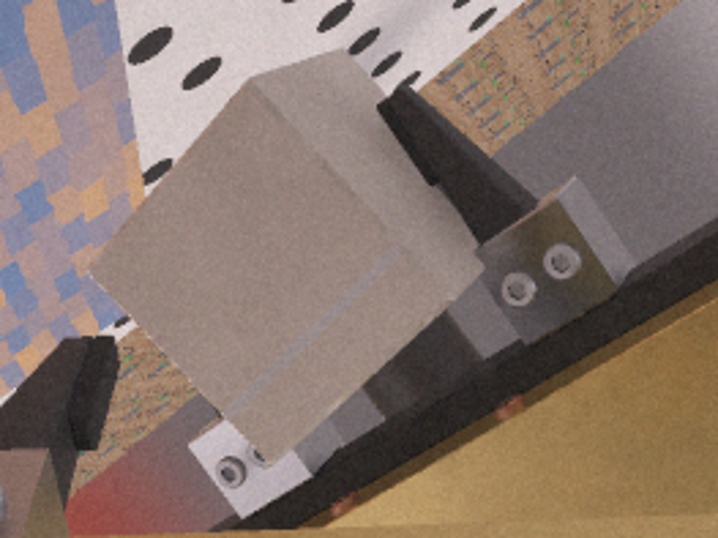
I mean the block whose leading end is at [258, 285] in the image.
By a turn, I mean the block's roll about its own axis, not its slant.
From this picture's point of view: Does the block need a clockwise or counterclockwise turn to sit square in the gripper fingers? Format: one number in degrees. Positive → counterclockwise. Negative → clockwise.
-9
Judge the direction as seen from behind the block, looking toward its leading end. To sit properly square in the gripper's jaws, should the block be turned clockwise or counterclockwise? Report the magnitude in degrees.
9° counterclockwise
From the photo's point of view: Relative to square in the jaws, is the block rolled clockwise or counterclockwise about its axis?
counterclockwise
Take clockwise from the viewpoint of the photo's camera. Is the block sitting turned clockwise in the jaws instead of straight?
no
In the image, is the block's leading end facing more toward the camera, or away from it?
toward
